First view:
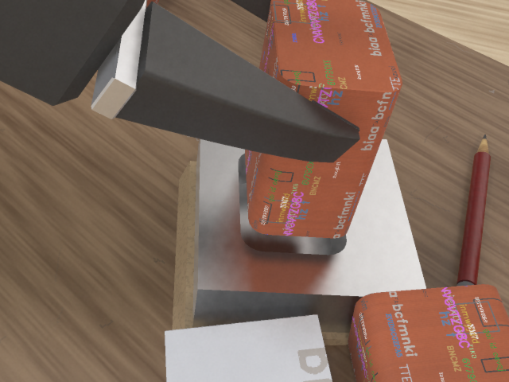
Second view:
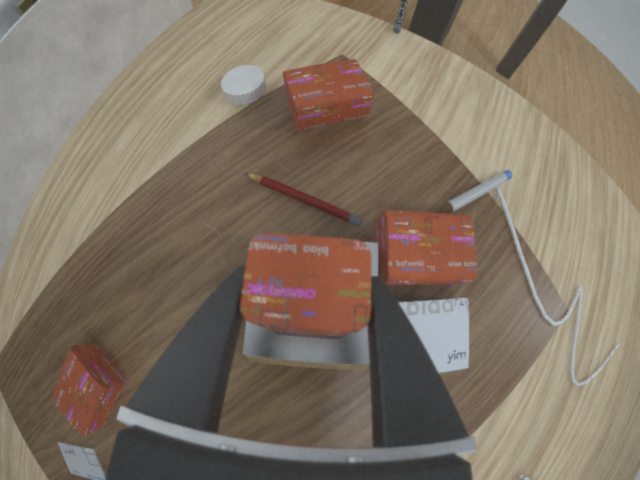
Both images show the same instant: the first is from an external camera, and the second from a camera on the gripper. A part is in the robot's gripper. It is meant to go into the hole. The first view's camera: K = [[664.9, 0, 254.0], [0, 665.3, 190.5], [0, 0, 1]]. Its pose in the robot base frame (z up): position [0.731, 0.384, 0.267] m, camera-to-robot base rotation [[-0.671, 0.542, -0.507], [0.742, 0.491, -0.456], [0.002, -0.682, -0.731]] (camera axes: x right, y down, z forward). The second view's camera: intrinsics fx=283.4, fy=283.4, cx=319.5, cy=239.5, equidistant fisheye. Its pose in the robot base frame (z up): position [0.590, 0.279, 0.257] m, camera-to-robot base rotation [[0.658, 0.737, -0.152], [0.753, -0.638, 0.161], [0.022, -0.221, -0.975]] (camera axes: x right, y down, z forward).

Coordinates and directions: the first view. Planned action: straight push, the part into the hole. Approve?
Yes. It's lined up and straight, so guide it straight in.

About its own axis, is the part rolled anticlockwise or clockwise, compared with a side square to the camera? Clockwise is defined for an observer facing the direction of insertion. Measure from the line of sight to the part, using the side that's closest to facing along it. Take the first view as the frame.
Anticlockwise

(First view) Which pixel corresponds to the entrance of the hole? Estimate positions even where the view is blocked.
(290, 199)

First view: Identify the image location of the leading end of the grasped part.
(294, 186)

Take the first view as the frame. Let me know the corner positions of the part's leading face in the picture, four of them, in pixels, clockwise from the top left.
(245, 140), (332, 146), (349, 239), (250, 233)

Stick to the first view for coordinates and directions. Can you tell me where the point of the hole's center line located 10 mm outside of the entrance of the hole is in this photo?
(294, 182)

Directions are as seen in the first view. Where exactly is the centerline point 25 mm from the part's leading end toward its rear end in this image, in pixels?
(306, 139)

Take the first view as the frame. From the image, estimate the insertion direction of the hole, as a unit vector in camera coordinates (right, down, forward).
[-0.14, 0.68, 0.72]

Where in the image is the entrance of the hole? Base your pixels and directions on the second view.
(309, 306)

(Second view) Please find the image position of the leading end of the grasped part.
(309, 304)

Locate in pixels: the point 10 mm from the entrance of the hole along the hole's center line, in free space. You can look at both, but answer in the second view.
(309, 304)

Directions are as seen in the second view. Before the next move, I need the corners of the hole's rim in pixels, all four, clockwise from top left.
(272, 272), (351, 278), (348, 339), (265, 333)

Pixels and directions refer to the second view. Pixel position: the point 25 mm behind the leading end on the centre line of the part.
(308, 298)

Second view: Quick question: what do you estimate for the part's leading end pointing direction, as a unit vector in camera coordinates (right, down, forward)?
[-0.02, 0.35, 0.94]

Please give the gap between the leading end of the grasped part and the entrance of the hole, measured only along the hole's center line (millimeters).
7

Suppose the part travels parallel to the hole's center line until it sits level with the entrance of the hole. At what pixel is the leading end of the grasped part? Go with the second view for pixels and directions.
(309, 305)

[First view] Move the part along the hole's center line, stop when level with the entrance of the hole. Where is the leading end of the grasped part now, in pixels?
(291, 199)

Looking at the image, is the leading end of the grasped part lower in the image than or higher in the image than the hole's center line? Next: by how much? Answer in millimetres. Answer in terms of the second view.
0 mm
